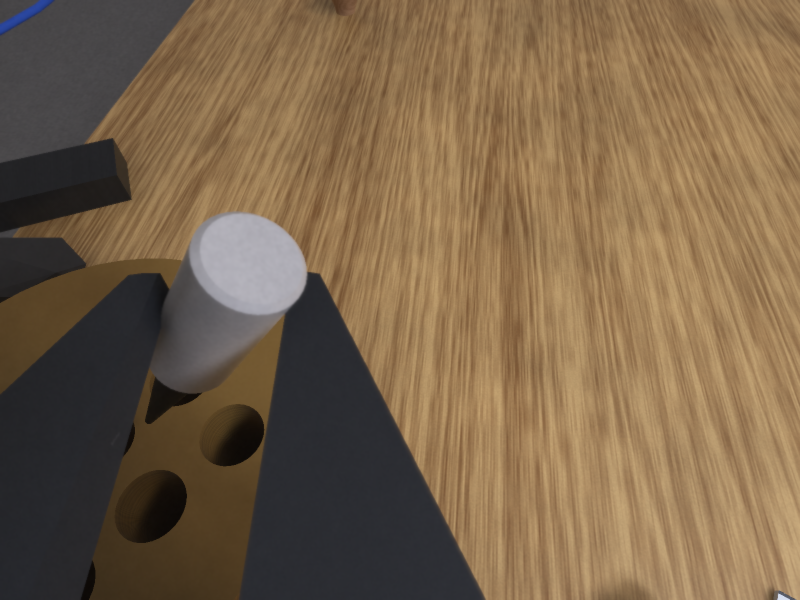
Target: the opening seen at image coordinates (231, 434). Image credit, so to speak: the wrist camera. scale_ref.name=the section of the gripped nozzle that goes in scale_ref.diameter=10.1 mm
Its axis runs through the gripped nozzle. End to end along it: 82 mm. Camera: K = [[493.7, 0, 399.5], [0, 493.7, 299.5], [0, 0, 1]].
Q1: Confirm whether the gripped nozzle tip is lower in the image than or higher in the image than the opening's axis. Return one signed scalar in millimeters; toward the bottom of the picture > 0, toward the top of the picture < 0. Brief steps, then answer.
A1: Bottom at (149,420), opening at (231,434)
Gap along the axis ≈ 6.0 mm
Pushed straight in, it lands at (158,428)
Its miss has a component of 5.5 px toward the top of the picture
Scale that way ≈ 3.86 px/mm
Offset = 5.5 / 3.86 = 1.4 mm
Answer: -1.4

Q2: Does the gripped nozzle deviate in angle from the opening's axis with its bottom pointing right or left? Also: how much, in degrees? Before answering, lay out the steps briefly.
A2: Bottom at (149,420)
50 mm back along its center line: (195,348)
If it were straight, that would be at (26,307)
The difference has a component of 154.7 px right
At about 5.82 px/mm, that's 154.7 / 5.82 = 26.6 mm
Its rear end leans asin(26.6 / 50) = 32° that way, so its bottom points left
Answer: left, 32°

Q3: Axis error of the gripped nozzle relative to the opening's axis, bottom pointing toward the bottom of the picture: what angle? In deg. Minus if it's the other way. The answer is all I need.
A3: -4
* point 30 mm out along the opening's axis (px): (192,383)
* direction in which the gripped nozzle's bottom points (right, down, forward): [-0.53, 0.43, 0.73]
